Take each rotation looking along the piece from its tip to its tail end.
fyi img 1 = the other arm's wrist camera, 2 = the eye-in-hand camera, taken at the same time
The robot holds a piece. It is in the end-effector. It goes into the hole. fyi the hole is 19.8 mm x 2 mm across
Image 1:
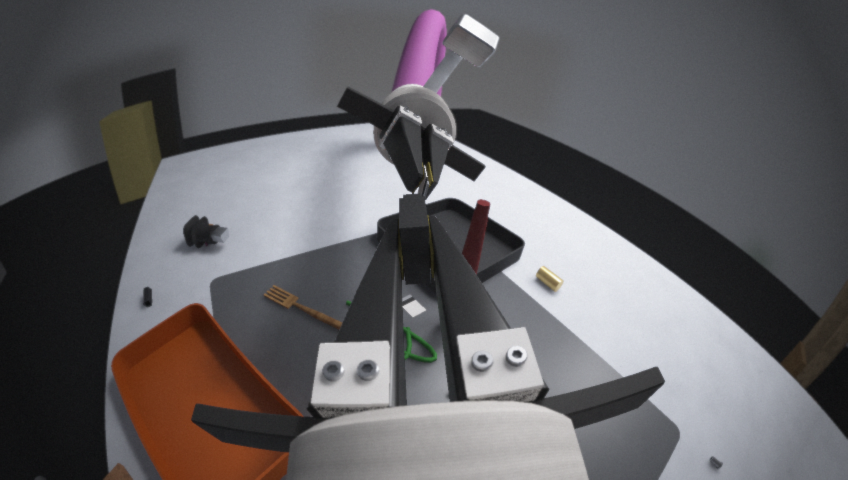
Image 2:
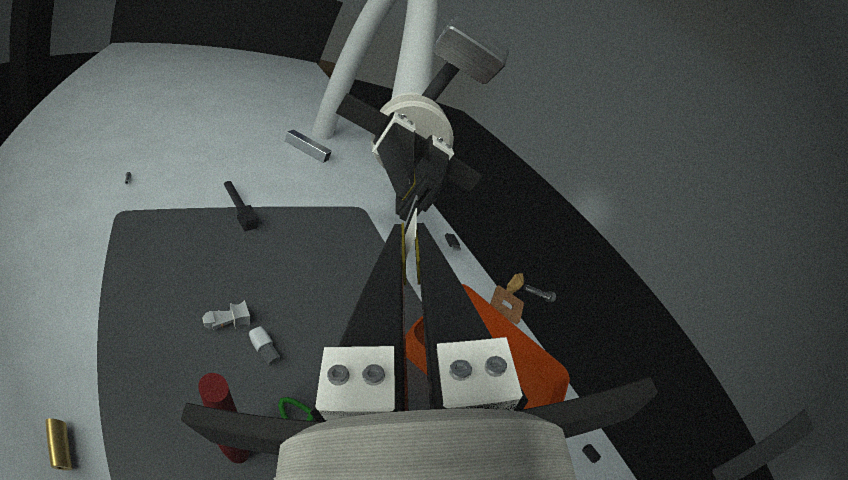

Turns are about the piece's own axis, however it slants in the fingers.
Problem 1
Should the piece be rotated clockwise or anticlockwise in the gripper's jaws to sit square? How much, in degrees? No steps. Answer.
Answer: Clockwise, 19°

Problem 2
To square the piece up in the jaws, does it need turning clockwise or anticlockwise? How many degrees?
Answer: Clockwise, 19°
